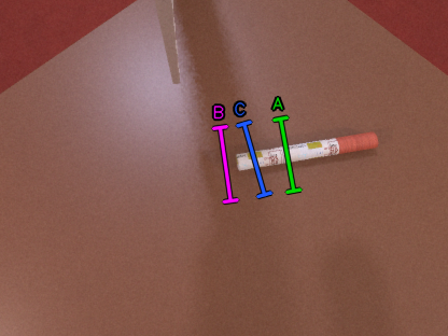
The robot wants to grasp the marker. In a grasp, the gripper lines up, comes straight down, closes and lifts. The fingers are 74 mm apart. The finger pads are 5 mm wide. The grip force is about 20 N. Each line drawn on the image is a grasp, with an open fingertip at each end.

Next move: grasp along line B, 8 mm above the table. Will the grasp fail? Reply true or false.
true
